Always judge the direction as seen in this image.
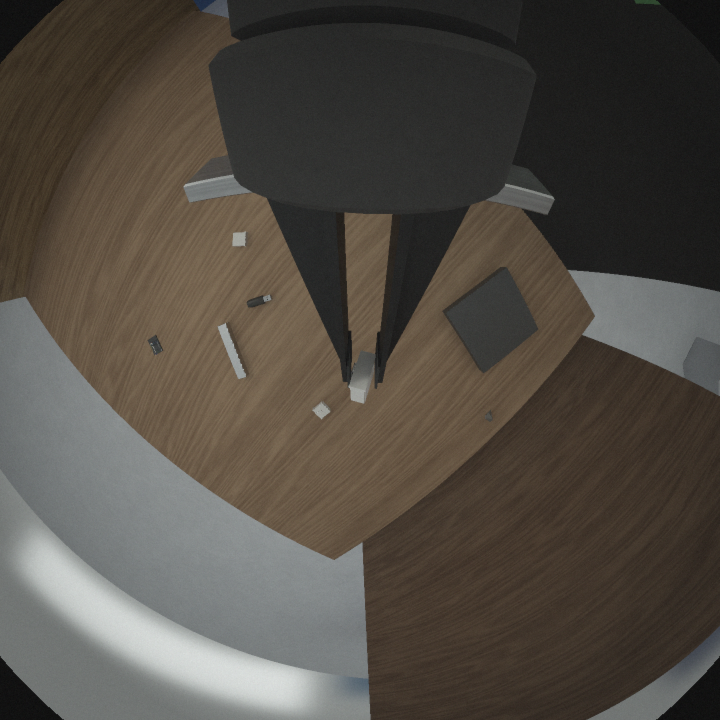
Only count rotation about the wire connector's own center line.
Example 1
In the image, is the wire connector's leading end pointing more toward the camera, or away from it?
away

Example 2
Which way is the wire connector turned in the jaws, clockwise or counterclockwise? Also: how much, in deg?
clockwise, 14°

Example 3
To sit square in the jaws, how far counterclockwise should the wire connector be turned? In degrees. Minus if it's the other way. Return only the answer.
14
